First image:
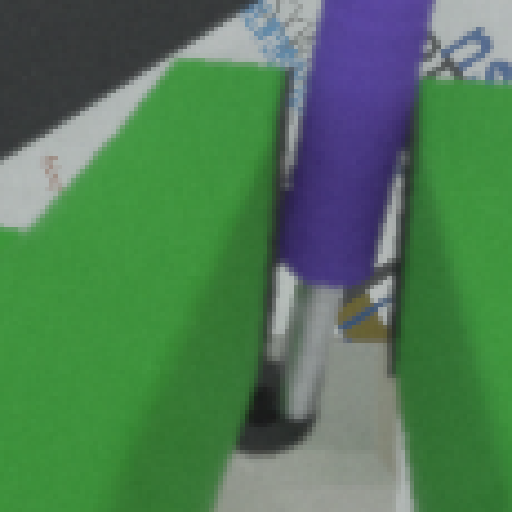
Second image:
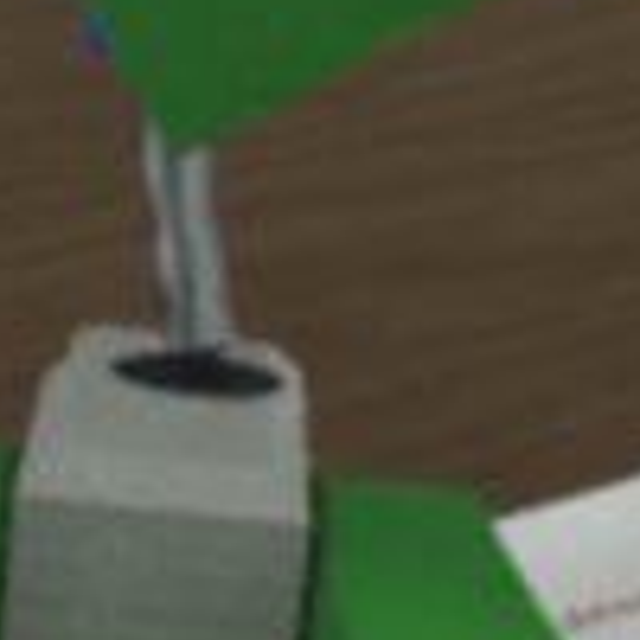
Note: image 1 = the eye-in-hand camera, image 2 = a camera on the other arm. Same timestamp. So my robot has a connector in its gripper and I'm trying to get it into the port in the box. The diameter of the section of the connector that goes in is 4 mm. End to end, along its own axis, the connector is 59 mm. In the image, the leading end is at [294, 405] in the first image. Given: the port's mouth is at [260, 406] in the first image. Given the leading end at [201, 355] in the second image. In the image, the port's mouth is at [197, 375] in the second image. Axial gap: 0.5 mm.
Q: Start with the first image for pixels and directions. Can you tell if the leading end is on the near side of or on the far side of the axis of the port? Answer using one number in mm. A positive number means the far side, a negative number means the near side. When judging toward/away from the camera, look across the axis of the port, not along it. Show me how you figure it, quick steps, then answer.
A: The first image: leading end at [294, 405], port at [260, 406]
The second image: leading end at [201, 355], port at [197, 375]
Let g be the gap along the axis, d the offset away from the first image's camera, and s the offset to the right in the first image
s ≈ 2.9 mm
In the first image it looks 0.2 mm out along the axis: 0.51 g + 0.86 d - 0.01 s = 0.2
In the second image it looks 1.2 mm out along the axis: 0.97 g + 0.24 s = 1.2
Solving: g = 0.5 mm, d = 0.0 mm
Answer: 0.0
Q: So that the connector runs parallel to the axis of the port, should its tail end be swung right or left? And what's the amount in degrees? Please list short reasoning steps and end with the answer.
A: Leading end at [294, 405]
30 mm back along its center line: [349, 139]
If it were straight, that would be at [307, 204]
The difference has a component of 40.3 px right
At about 13.04 px/mm, that's 40.3 / 13.04 = 3.1 mm
Its tail end leans asin(3.1 / 30) = 6° that way, so its leading end points left
Answer: Left, 6°
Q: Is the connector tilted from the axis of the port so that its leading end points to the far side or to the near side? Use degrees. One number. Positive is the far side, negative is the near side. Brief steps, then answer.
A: If it were straight, the connector would be seen about 31° from end-on
It's seen about 45° from end-on
Its tail end leans 45 - 31 = 14° to the far side, so its leading end points to the near side
Answer: -14
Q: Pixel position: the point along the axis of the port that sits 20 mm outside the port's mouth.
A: [265, 279]
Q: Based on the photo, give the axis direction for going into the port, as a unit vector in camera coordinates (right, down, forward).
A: [-0.02, 0.72, 0.70]
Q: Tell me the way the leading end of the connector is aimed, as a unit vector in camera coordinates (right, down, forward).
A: [-0.13, 0.85, 0.50]
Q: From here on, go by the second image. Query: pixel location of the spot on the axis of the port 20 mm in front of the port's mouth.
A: [233, 30]
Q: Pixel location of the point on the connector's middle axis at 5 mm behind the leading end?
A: [189, 270]
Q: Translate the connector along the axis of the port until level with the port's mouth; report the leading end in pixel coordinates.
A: [200, 363]
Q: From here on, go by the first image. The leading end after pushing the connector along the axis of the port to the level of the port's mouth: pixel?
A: [294, 408]
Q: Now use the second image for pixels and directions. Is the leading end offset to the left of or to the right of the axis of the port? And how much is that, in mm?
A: Right, 0.1 mm
